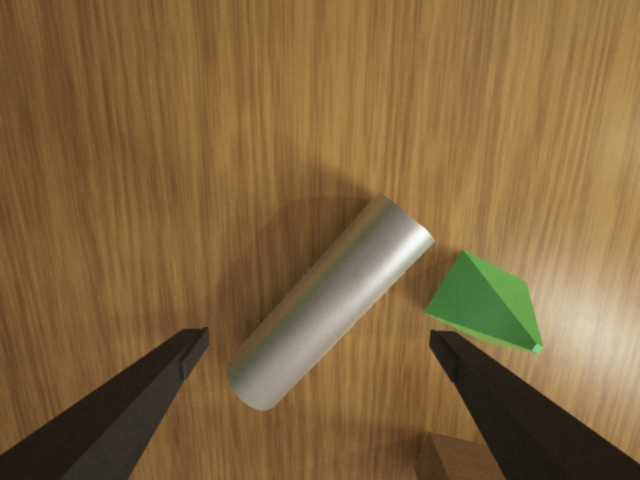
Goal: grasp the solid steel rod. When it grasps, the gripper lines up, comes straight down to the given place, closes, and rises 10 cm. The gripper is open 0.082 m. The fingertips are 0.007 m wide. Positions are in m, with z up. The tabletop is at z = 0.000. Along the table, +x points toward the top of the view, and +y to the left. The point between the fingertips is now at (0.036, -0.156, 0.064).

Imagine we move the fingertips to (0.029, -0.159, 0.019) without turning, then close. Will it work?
No.

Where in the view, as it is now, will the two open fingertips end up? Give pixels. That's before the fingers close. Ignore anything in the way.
(245, 302) and (402, 304)

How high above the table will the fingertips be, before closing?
0.019 m

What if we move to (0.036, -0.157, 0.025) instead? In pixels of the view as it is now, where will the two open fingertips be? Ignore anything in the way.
(239, 294) and (403, 295)

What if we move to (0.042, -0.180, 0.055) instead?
(276, 309) and (482, 311)

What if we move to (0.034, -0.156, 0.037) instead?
(231, 308) and (408, 310)
